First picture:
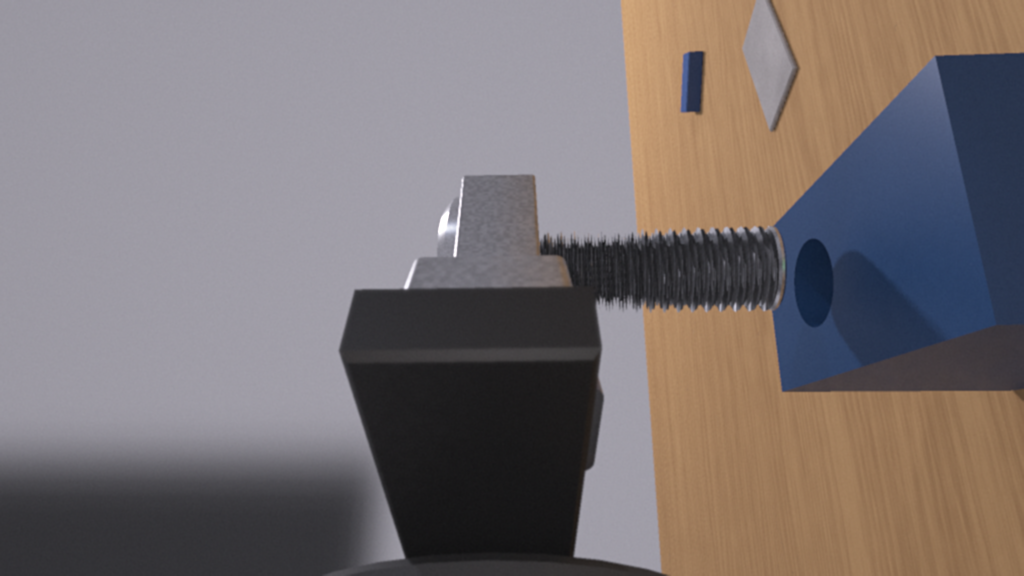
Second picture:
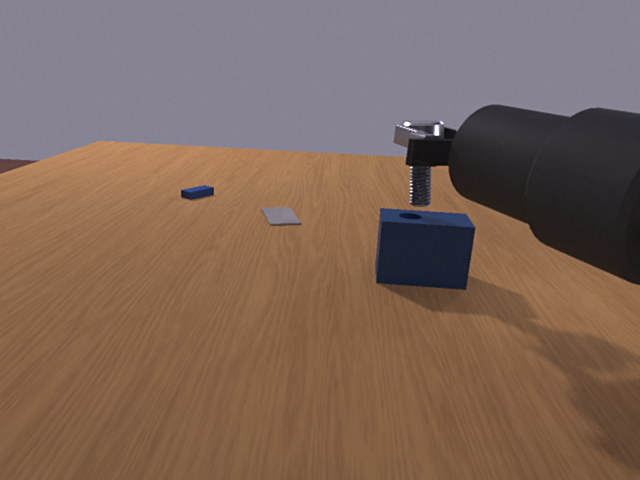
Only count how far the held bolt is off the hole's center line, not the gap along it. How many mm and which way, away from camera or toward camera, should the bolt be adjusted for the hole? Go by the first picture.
5.6 mm away from the camera.

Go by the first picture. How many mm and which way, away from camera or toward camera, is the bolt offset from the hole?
5.6 mm toward the camera.

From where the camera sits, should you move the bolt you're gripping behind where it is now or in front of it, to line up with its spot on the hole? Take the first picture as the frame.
Behind

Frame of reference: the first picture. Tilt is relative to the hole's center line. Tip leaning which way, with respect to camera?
Toward the camera.

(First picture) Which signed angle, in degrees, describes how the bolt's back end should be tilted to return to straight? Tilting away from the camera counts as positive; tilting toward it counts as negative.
-5°

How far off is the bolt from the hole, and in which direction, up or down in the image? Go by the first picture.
2.8 mm up
